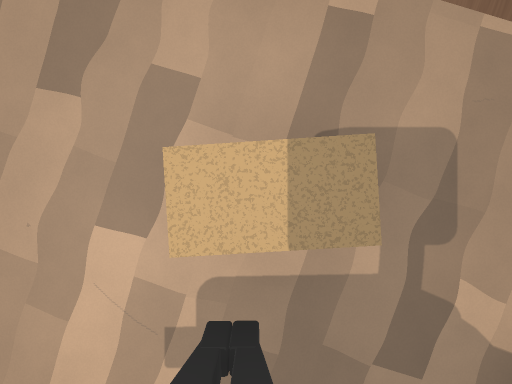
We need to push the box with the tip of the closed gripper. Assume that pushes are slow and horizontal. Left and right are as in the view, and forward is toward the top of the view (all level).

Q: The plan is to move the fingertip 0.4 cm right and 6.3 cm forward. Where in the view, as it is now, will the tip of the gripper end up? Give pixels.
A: [242, 173]

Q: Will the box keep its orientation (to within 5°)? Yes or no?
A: No

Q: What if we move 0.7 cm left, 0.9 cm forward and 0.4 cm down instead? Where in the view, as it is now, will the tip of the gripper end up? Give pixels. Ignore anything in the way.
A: [216, 306]

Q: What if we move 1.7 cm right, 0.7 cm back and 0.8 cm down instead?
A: [275, 342]
